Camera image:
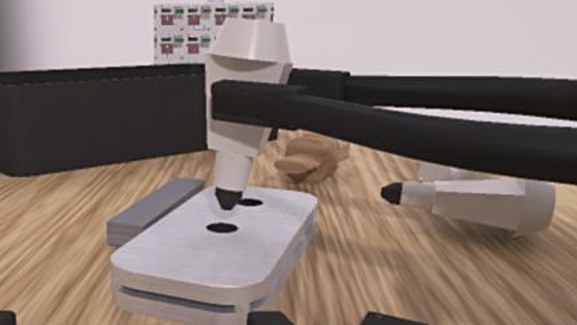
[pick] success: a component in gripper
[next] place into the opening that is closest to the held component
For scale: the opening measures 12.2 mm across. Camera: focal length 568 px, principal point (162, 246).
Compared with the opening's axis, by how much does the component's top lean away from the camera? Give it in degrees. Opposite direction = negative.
1.1
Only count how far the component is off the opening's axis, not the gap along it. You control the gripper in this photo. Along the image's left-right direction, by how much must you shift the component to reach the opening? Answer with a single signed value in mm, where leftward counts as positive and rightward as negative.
+1.4 mm
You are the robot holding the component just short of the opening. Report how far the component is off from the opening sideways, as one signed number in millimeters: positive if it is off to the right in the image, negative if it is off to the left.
+1.4 mm
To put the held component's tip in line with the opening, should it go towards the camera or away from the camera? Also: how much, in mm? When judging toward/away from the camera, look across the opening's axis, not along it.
Towards, 1.9 mm
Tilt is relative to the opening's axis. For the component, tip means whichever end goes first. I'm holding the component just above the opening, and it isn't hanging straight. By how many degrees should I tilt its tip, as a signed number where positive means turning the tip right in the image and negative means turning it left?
6.6°
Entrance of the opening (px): (222, 227)
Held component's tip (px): (226, 209)
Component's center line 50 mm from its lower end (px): (247, 77)
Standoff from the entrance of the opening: 7.2 mm
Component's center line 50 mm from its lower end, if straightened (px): (231, 76)
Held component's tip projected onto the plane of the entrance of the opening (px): (225, 226)
